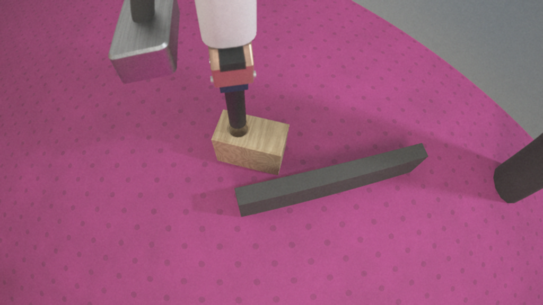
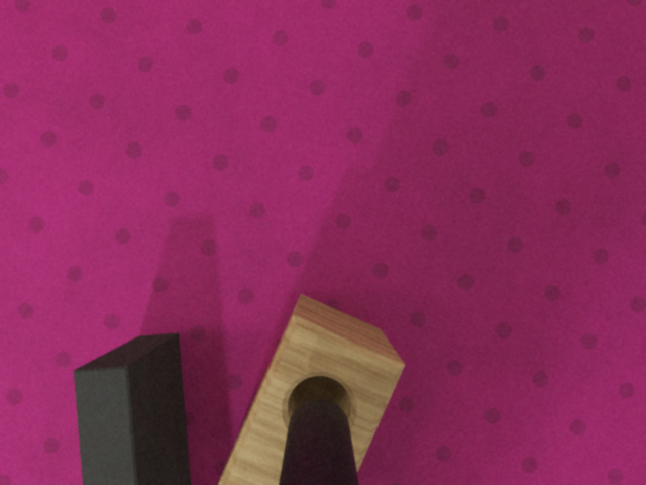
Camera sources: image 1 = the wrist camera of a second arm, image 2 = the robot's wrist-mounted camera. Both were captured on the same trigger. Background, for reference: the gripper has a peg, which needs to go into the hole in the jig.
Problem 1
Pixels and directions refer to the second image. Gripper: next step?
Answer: It's lined up and straight, so guide it straight in.
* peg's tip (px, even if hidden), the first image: [237, 122]
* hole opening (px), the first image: [238, 127]
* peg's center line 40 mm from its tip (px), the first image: [234, 96]
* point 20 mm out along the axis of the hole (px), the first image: [236, 116]
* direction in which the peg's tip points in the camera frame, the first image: [-0.04, 0.44, 0.90]
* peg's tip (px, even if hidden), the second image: [318, 426]
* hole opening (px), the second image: [319, 409]
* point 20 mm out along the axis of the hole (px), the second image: [319, 445]
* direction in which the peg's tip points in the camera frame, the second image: [0.00, 0.00, 1.00]
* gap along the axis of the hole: 9.5 mm
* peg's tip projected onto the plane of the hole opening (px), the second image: [318, 410]
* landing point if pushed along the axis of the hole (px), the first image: [238, 128]

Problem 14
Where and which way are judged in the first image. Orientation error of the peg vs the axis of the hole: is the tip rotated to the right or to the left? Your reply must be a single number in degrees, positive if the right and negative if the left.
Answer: -0.1

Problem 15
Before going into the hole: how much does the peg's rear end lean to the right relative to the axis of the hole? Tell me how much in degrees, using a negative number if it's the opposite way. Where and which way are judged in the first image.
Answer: 0.1
